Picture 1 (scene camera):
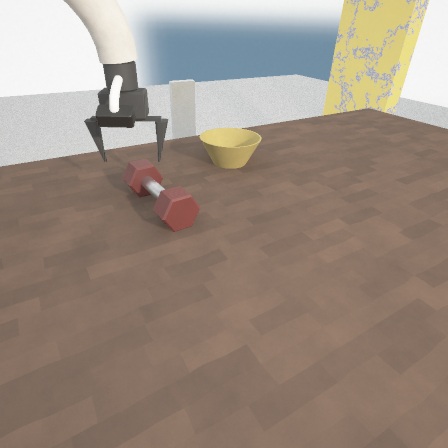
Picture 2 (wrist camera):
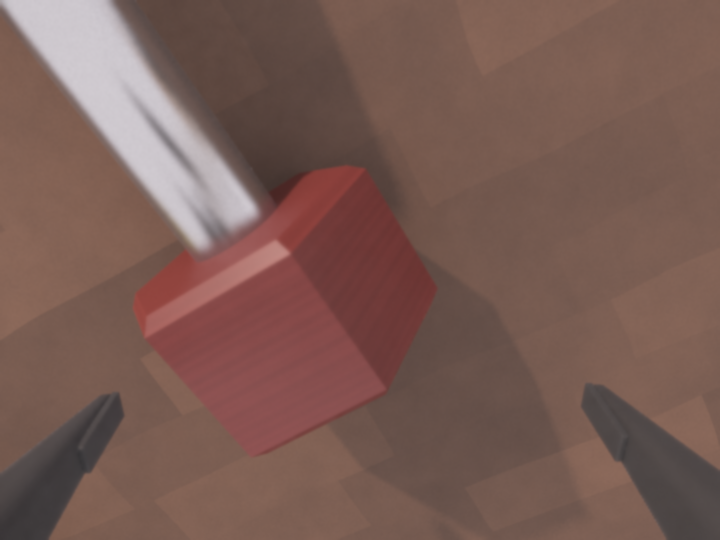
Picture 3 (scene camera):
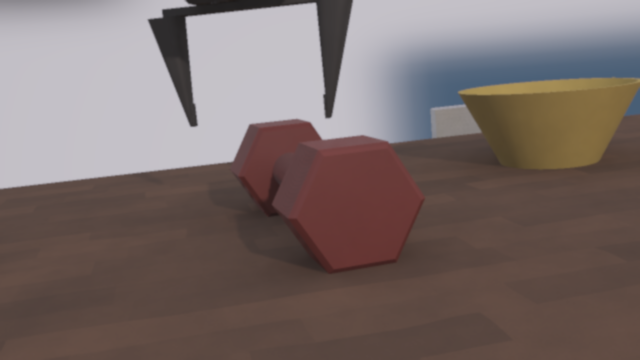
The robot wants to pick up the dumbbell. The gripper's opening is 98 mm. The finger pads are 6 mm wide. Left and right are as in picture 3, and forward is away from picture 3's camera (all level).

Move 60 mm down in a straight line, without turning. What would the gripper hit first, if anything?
The dumbbell
